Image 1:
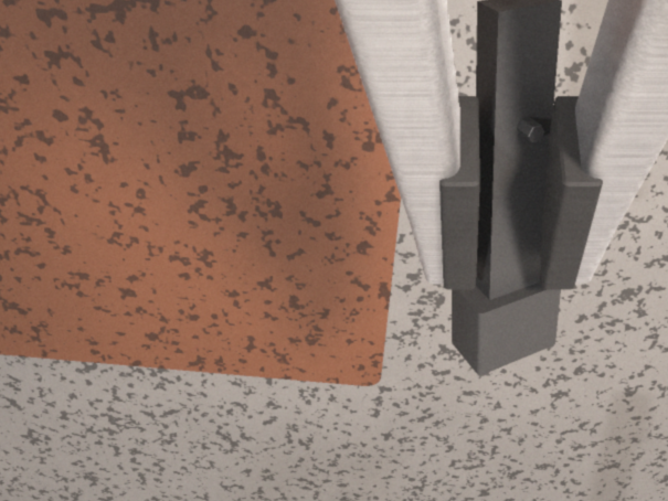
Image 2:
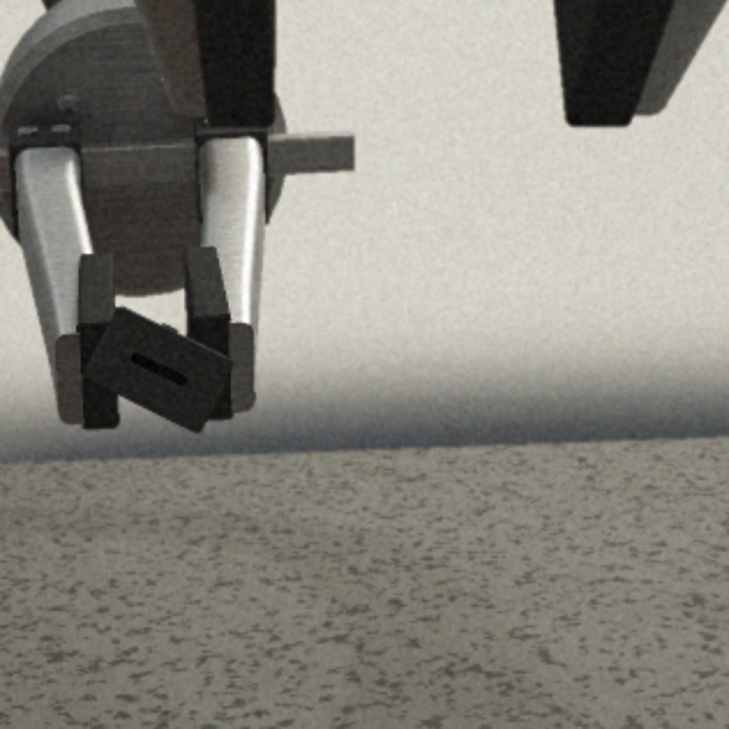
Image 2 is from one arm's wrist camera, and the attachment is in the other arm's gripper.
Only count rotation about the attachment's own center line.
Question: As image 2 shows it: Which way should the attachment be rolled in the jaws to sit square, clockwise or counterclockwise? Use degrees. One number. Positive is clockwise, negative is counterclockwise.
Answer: -30

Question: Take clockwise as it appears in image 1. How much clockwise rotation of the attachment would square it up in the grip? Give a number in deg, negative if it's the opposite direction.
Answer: 30

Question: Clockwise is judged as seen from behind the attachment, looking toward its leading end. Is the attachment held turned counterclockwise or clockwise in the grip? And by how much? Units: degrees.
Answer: 30° counterclockwise
